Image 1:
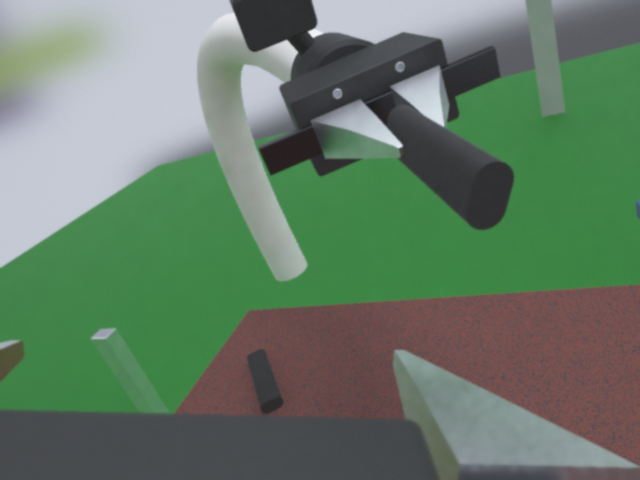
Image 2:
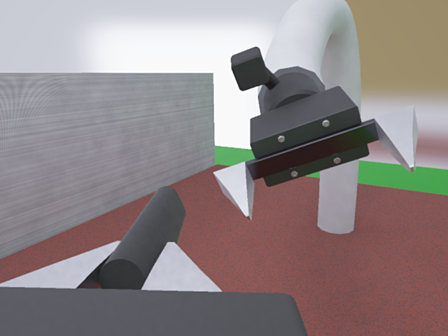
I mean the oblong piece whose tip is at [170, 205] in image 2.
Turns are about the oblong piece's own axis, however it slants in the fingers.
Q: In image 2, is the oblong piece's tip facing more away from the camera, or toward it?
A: away

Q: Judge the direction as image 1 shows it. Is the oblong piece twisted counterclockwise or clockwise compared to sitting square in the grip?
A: clockwise
